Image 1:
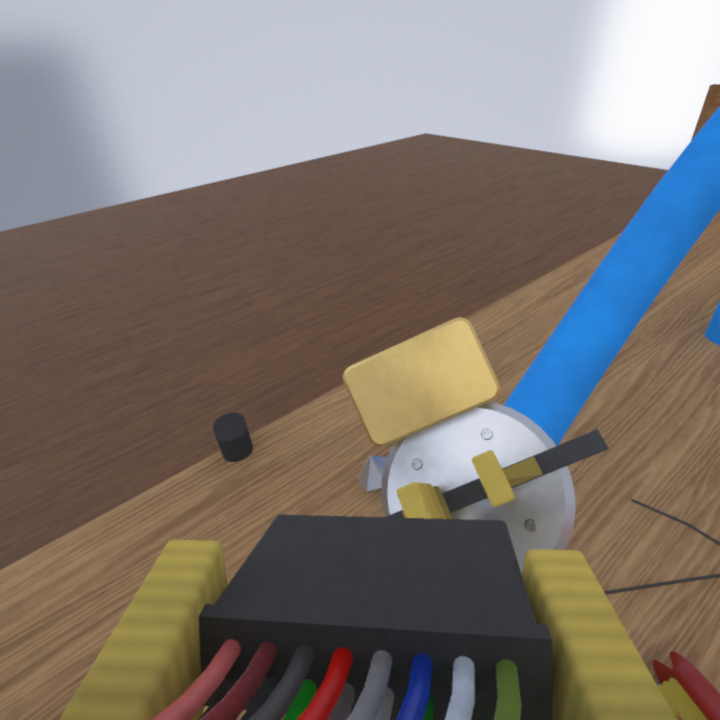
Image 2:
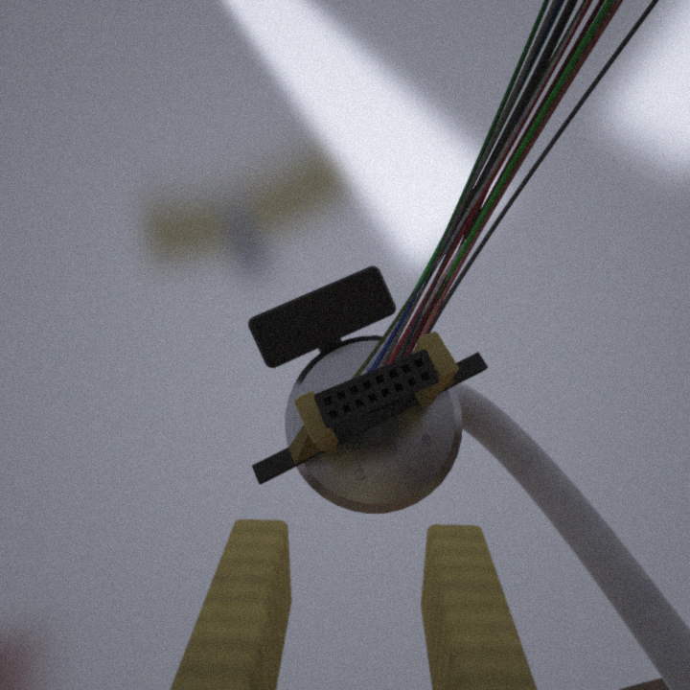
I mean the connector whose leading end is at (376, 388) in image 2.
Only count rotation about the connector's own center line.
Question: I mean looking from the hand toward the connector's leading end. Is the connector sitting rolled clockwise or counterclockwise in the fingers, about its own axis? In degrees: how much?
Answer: Counterclockwise, 4°
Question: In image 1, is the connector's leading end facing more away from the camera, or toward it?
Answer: Away
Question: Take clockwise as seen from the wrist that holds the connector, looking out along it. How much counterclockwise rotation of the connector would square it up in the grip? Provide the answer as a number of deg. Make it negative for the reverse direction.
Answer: -4
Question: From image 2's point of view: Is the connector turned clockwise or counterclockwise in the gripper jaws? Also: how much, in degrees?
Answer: Clockwise, 4°
